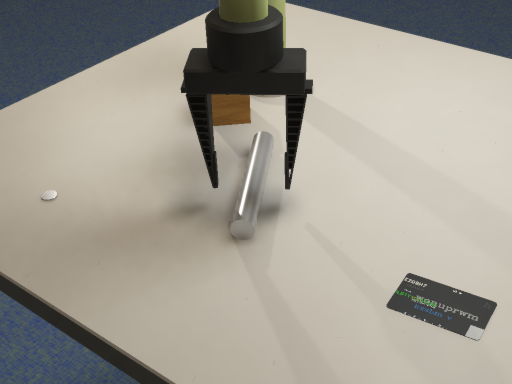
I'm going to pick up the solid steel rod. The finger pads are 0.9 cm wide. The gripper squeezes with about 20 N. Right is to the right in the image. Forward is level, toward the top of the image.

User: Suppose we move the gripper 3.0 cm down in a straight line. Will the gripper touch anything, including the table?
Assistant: Yes.
